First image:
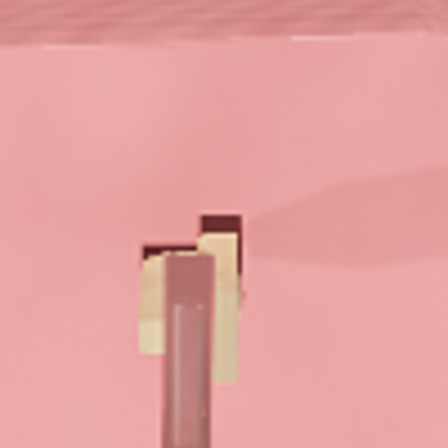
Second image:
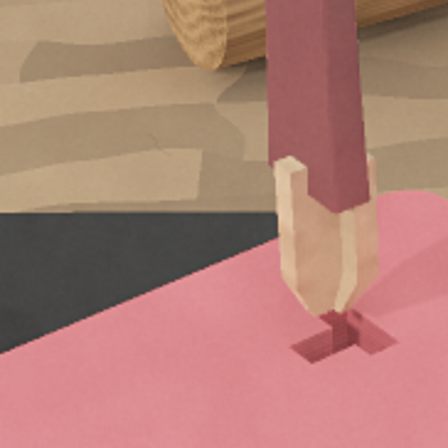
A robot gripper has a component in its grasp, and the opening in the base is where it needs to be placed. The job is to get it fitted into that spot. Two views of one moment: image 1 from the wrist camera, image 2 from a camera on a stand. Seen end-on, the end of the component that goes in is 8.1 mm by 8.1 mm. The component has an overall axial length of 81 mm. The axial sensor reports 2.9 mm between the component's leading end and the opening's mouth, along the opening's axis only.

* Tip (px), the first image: (189, 257)
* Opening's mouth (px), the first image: (191, 264)
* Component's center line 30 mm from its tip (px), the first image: (187, 399)
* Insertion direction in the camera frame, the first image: [0.01, -0.46, 0.89]
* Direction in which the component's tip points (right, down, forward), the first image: [0.01, -0.46, 0.89]
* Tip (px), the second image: (325, 308)
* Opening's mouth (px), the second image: (336, 338)
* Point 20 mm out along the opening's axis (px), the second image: (328, 168)
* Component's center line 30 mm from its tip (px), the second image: (311, 40)
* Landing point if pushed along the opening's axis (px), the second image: (326, 331)
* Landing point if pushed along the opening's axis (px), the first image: (189, 246)
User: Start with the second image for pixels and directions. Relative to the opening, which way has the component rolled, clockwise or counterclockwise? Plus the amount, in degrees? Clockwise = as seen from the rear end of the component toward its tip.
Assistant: Clockwise, 3°
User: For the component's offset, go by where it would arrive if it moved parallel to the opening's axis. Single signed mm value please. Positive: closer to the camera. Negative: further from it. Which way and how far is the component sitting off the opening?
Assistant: -1
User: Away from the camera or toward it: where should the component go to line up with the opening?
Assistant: Toward it
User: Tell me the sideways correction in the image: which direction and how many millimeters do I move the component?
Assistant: Right, 1 mm
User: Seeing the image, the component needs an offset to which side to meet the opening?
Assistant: The right
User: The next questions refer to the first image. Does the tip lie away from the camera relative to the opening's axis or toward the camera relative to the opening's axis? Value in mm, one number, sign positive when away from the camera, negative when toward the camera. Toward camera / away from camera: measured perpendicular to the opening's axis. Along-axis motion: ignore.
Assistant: -2
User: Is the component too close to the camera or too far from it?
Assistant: Too close
